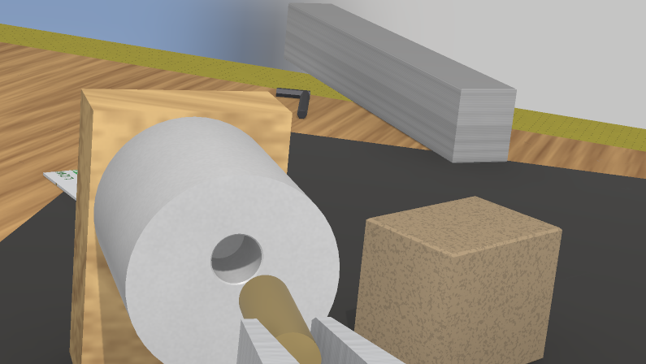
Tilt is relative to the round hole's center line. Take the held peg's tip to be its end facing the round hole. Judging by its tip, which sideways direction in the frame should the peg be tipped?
Left
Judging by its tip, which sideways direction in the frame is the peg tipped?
Right
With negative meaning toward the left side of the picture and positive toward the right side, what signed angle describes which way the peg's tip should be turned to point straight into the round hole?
-8.0°
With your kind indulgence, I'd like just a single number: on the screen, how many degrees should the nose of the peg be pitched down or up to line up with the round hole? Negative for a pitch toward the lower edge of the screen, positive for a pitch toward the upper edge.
+6.8°
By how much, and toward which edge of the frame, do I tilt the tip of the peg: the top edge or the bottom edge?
6.8° toward the top edge
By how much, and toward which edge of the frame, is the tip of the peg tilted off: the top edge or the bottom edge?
6.8° toward the bottom edge
